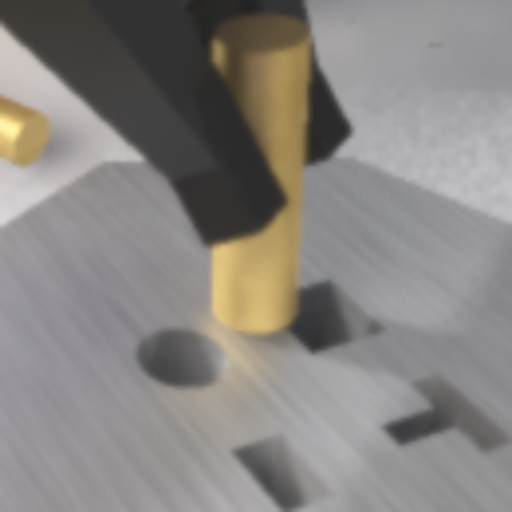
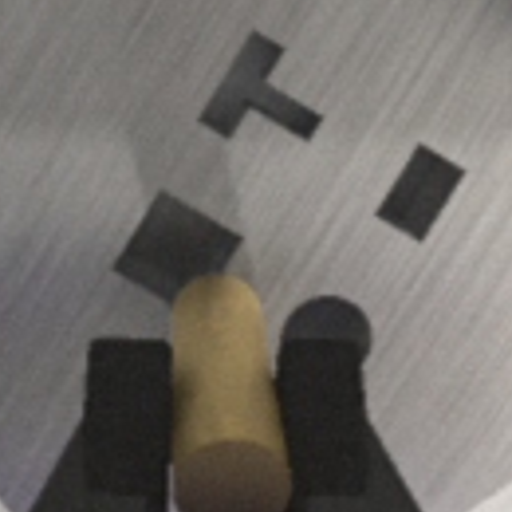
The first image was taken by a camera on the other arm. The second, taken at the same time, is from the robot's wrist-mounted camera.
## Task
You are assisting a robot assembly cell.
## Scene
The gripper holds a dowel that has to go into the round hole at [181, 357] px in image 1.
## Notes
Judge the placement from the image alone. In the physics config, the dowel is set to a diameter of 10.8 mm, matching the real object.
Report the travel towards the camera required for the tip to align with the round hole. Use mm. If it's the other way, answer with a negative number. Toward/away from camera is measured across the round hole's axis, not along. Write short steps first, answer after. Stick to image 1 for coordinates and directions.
Image 1: tip at (254, 308), round hole at (181, 357)
Image 2: tip at (216, 314), round hole at (326, 340)
Let g be the gap along the axis, d the offset away from image 1's camera, and s the offset to the right in image 1
s ≈ 8.0 mm
In image 1 it looks 8.1 mm out along the axis: 0.76 g + 0.66 d - 0.02 s = 8.1
In image 2 it looks -11.3 mm across the axis (right is positive): -1.0 d + 0.04 s = -11.3
Solving: g = 0.8 mm, d = 11.6 mm
Answer: 11.6

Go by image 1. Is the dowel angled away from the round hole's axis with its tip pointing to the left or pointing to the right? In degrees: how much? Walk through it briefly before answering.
Tip at (254, 308)
30 mm back along its center line: (259, 106)
If it were straight, that would be at (292, 113)
The difference has a component of 32.8 px to the left
At about 8.72 px/mm, that's 32.8 / 8.72 = 3.8 mm
Its tail end leans asin(3.8 / 30) = 7° that way, so its tip points to the right
Answer: 7° right

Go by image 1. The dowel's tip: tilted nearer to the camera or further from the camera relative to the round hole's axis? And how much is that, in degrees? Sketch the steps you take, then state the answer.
Tip at (254, 308)
30 mm back along its center line: (259, 106)
If it were straight, that would be at (292, 113)
The difference has a component of 4.1 px further from the camera
At about 4.17 px/mm, that's 4.1 / 4.17 = 1.0 mm
Its tail end leans asin(1.0 / 30) = 2° that way, so its tip points nearer to the camera
Answer: 2° nearer
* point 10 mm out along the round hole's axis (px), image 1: (190, 297)
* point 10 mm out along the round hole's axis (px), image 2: (336, 366)
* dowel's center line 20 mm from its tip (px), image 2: (222, 390)
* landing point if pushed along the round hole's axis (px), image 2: (216, 312)
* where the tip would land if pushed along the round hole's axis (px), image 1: (253, 313)
